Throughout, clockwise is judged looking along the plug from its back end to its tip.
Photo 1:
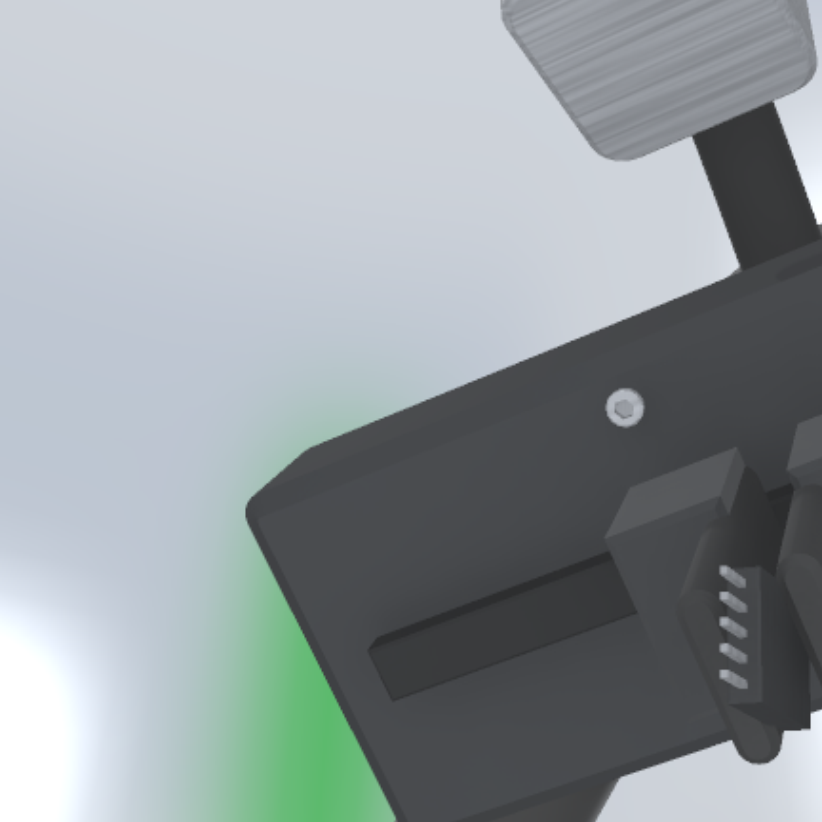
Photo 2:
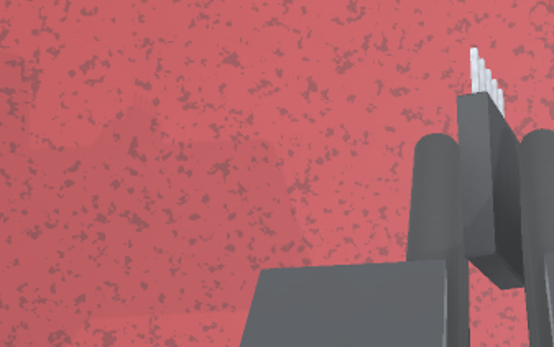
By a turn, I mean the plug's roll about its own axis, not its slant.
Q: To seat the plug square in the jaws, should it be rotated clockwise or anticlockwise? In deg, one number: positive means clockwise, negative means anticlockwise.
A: 15
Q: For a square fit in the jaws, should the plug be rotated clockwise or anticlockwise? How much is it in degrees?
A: Clockwise, 15 deg
